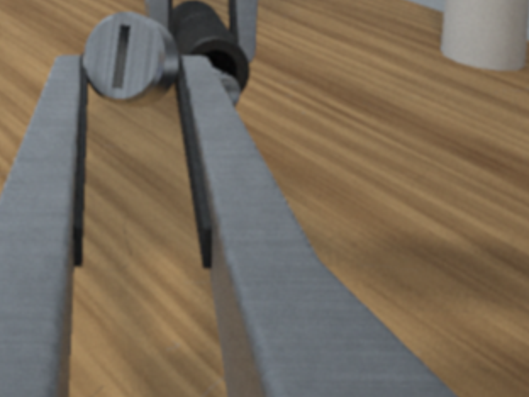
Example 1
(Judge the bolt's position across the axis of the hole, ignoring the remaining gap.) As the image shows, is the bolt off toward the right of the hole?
No

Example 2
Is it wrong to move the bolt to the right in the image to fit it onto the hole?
No

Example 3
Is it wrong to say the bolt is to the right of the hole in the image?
Yes

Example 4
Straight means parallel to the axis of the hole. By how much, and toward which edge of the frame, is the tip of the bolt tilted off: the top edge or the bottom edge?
19° toward the bottom edge

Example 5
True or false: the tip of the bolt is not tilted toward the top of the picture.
True

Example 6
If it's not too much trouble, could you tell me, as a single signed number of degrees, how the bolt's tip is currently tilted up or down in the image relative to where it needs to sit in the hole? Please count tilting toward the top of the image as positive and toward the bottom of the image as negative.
-19°

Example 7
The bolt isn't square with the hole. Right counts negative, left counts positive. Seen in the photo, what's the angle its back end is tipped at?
26°
